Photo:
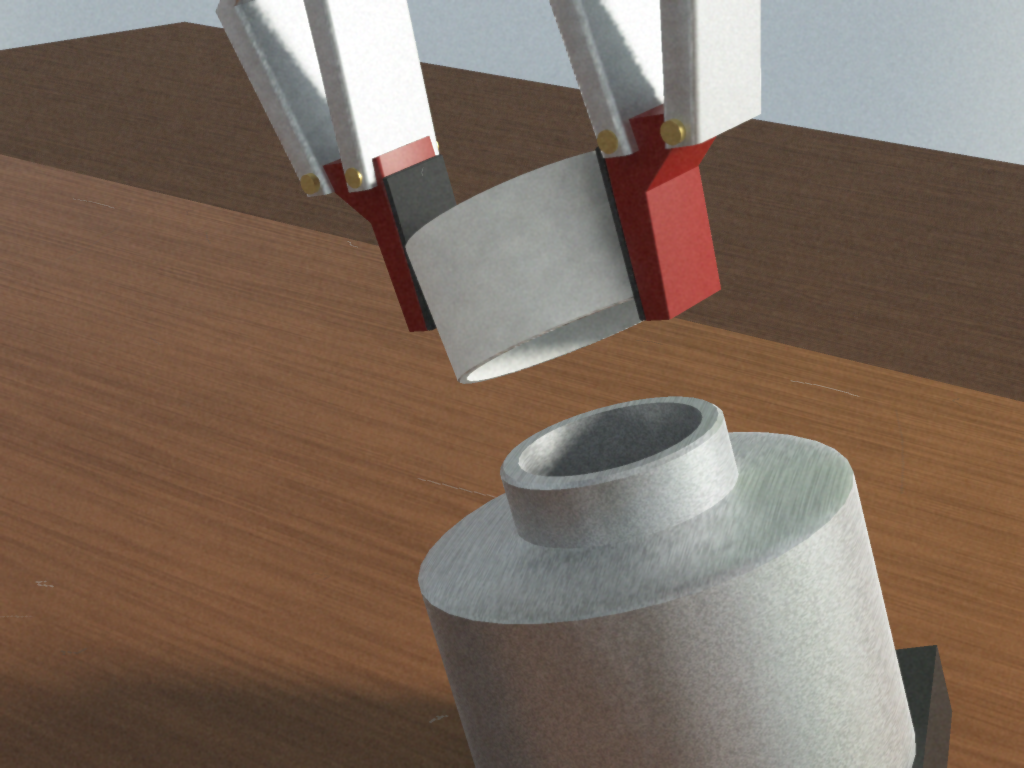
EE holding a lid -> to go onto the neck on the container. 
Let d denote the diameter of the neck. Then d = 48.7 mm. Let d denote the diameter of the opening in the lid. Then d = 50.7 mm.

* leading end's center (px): x=581, y=334
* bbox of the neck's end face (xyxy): [503, 396, 718, 483]
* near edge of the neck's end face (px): x=619, y=472
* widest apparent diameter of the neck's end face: 221 px
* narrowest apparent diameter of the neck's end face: 67 px
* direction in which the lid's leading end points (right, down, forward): [0.37, 0.92, -0.10]
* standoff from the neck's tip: 23.8 mm
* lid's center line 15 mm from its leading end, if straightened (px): x=562, y=265
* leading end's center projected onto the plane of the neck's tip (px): x=610, y=440
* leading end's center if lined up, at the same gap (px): x=581, y=332
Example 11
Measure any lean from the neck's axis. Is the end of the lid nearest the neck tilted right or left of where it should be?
right
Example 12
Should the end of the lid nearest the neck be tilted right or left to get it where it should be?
left
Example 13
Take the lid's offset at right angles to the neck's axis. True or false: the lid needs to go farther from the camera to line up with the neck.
True
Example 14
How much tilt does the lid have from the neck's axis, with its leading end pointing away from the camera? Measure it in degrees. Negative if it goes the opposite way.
-20
